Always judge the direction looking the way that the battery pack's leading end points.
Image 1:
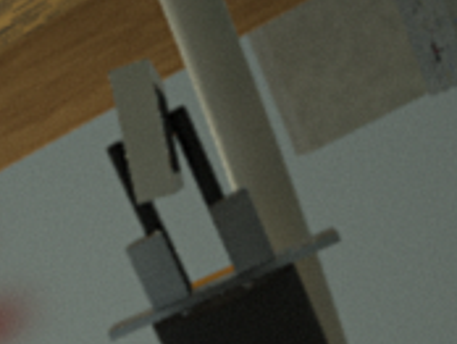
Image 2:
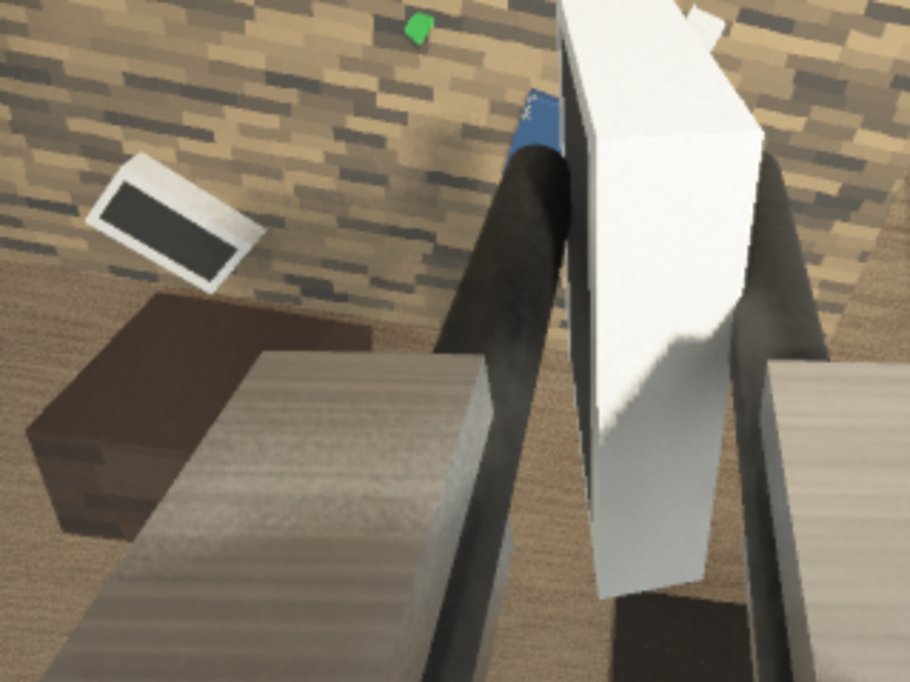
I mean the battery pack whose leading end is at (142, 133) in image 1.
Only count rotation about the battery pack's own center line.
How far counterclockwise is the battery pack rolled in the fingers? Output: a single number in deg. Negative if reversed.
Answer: 12
